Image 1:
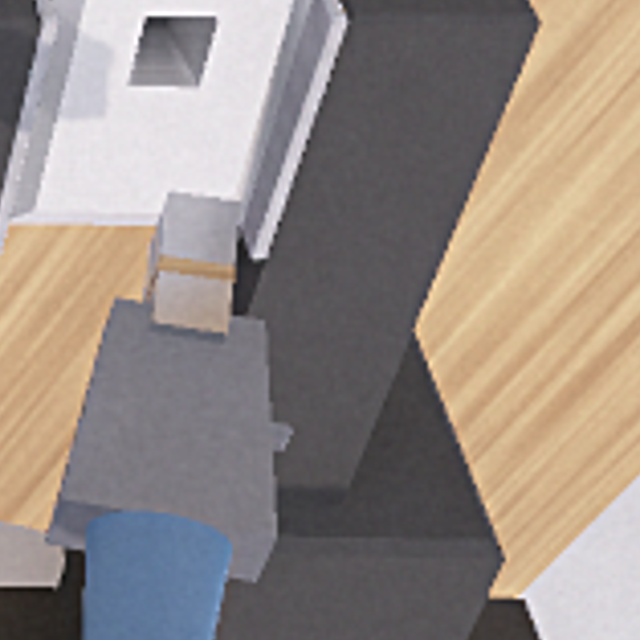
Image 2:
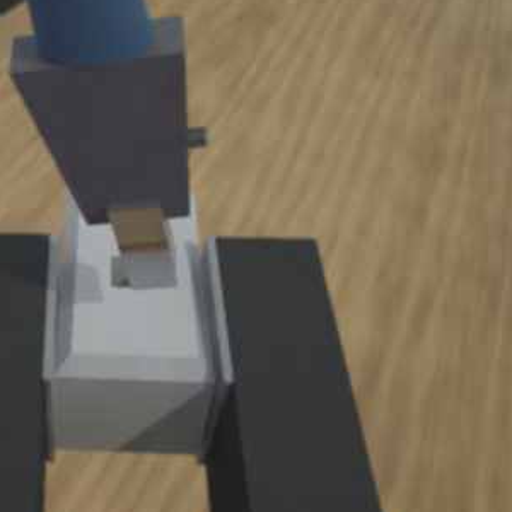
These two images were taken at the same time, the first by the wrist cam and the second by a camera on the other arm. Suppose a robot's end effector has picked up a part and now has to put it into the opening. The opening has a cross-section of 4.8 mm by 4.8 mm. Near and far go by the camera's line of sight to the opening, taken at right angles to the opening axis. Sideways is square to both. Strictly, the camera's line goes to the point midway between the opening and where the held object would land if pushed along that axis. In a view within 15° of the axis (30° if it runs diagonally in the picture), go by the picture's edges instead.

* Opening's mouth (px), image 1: (172, 52)
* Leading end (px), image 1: (194, 222)
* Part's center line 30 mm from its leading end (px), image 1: (159, 530)
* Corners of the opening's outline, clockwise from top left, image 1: (145, 16), (219, 17), (199, 87), (126, 86)
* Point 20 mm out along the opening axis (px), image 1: (242, 181)
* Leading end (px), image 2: (154, 269)
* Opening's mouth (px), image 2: (131, 271)
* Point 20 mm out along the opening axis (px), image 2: (144, 135)
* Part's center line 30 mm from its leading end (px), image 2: (98, 53)
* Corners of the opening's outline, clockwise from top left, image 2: (111, 255), (151, 257), (153, 288), (110, 286)
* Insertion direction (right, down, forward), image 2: [-0.03, 0.77, 0.63]
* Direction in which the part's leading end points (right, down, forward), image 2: [0.19, 0.62, 0.76]
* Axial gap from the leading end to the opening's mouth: 9.1 mm
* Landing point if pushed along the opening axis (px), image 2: (147, 327)
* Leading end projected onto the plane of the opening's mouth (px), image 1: (165, 163)
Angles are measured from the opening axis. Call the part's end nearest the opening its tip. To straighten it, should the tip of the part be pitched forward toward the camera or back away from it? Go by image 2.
The tip should be pitched forward toward the camera.
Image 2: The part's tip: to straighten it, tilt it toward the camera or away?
Toward, by 13°.
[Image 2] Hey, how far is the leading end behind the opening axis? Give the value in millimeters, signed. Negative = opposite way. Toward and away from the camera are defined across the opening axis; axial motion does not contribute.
-7.6
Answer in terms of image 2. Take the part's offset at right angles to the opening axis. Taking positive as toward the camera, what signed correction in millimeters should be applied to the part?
-7.6 mm
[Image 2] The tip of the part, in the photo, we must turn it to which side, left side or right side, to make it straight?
left
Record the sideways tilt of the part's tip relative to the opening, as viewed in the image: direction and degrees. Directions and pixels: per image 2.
Right, 11°
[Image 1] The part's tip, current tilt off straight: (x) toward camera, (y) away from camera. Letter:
x
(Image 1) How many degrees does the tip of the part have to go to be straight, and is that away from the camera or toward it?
2°, away from the camera
